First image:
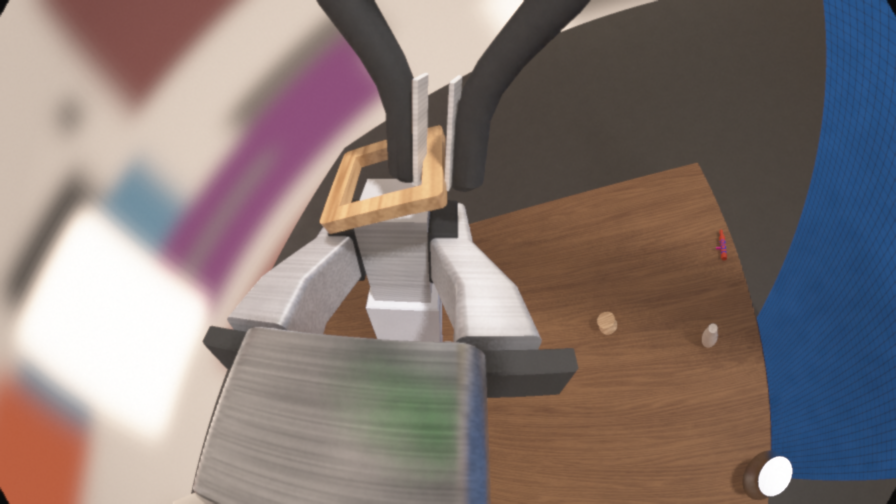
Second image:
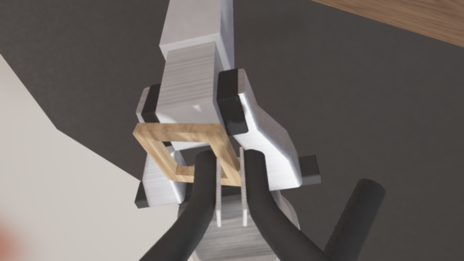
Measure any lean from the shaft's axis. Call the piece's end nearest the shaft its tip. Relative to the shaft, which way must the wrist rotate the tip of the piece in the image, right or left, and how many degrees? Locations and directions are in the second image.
Left, 13 degrees
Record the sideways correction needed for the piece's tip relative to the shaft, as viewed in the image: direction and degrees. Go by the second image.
Left, 13°
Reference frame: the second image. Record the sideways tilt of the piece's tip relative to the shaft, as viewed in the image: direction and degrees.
Right, 13°
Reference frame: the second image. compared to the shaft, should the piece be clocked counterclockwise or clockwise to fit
clockwise
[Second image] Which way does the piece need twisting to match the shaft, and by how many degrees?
Clockwise, 2°
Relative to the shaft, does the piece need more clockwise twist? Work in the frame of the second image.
Yes.
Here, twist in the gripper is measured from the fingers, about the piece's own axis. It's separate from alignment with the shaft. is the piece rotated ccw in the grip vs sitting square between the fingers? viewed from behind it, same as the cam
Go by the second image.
yes
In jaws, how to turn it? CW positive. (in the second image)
+16°
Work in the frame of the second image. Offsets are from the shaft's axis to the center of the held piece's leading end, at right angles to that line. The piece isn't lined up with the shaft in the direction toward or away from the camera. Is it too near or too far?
Too far
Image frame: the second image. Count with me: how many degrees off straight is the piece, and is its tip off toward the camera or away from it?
10 degrees, toward the camera.
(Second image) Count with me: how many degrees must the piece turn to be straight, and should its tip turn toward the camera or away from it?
10 degrees, away from the camera.
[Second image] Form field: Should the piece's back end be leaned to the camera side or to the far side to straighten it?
The back end should be leaned 10° to the camera side.
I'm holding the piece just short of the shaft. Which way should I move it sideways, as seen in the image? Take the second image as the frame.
Left.
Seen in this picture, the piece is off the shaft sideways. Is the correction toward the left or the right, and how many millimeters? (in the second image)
Toward the left, 1 mm
